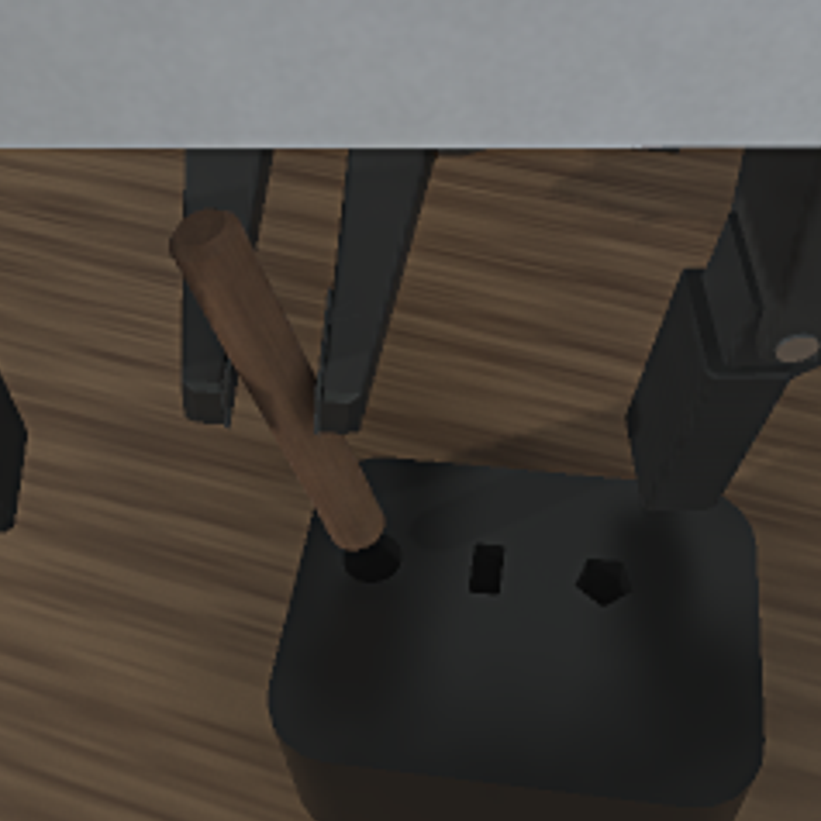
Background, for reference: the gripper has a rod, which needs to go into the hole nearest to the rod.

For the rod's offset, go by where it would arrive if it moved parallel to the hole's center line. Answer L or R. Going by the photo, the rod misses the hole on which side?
L

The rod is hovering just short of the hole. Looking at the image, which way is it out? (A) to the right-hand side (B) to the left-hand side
B

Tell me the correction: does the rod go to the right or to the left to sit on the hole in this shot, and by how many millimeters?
To the right, 1.2 millimeters

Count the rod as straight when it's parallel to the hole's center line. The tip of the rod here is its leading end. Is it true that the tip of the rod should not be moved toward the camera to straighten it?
Yes

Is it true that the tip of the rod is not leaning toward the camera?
No

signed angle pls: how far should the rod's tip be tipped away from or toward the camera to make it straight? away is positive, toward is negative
+2°

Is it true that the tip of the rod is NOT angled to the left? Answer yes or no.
yes
